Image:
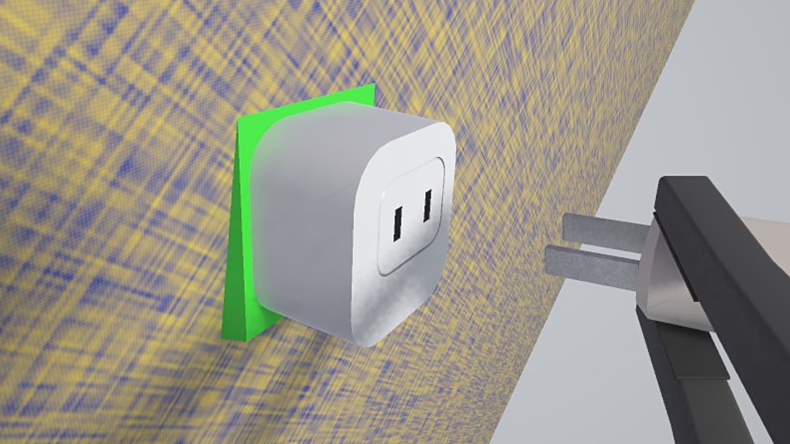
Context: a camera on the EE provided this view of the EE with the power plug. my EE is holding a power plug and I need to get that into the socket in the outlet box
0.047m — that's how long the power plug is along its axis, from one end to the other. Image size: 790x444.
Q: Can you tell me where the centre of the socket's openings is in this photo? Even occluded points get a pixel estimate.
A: [413, 214]
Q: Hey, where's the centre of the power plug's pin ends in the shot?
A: [554, 242]
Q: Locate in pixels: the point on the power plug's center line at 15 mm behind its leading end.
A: [627, 254]
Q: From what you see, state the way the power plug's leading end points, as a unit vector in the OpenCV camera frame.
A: [-0.91, -0.13, 0.38]
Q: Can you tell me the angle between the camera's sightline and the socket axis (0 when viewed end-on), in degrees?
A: 63
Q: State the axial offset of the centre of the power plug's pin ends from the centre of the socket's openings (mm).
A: 31.3
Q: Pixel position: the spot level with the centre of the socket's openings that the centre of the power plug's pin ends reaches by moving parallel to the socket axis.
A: [424, 205]
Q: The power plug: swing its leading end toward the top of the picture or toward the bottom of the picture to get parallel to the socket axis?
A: up
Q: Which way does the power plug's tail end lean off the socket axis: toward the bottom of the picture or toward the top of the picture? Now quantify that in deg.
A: 6 deg up
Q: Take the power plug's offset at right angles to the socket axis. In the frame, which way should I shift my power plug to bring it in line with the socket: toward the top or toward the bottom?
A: bottom
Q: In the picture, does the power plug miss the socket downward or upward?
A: It misses upward in the picture.
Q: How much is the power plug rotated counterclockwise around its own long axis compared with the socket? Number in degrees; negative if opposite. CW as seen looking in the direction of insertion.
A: 11
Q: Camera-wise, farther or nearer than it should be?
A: Farther
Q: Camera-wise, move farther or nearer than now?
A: Nearer
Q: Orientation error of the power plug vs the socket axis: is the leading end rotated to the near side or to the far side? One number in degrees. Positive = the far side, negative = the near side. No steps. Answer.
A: 0
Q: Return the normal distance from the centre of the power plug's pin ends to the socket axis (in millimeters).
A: 5.1
